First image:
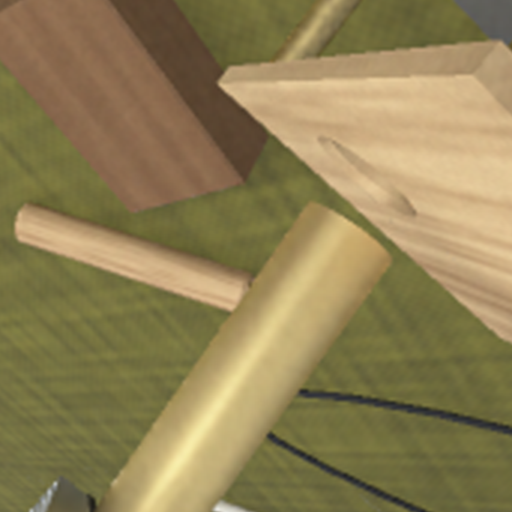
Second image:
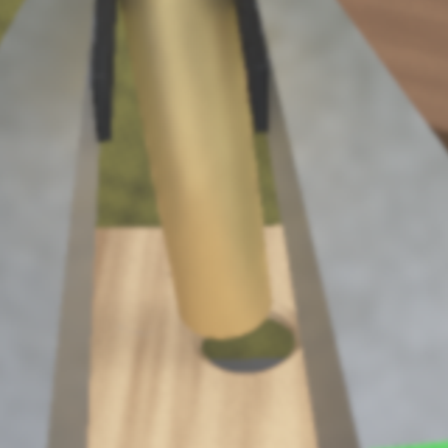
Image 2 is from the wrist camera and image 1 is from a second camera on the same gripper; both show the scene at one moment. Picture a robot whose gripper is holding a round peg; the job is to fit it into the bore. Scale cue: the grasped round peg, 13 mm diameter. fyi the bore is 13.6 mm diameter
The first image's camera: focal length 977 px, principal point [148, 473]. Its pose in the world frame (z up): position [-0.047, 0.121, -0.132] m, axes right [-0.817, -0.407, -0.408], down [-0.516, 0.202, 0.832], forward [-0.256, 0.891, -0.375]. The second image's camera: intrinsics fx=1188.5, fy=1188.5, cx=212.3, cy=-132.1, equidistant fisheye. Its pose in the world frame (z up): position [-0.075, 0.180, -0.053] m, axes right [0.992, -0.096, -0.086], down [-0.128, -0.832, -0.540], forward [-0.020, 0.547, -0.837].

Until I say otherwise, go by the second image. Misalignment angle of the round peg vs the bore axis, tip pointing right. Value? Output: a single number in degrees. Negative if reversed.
3
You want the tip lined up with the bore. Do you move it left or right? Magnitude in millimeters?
right, 3 mm
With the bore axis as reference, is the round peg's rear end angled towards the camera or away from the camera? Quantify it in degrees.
towards, 3°
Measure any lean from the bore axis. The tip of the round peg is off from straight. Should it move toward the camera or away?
toward
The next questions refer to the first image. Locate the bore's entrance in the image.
[366, 177]
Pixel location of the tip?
[350, 232]
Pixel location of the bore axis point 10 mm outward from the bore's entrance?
[315, 242]
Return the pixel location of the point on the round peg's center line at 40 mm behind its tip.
[169, 486]
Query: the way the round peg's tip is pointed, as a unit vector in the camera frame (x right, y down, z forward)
[0.57, -0.81, -0.15]
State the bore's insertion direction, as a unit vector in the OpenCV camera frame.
[0.61, -0.77, -0.19]
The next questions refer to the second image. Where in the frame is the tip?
[225, 303]
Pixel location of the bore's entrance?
[247, 334]
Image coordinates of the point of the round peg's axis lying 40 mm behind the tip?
[188, 67]
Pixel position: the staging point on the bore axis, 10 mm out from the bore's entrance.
[243, 281]
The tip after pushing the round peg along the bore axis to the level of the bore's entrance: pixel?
[227, 335]
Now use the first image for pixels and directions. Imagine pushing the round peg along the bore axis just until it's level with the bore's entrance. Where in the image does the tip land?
[382, 191]
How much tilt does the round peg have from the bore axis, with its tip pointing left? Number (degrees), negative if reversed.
4
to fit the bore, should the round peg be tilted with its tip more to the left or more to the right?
right
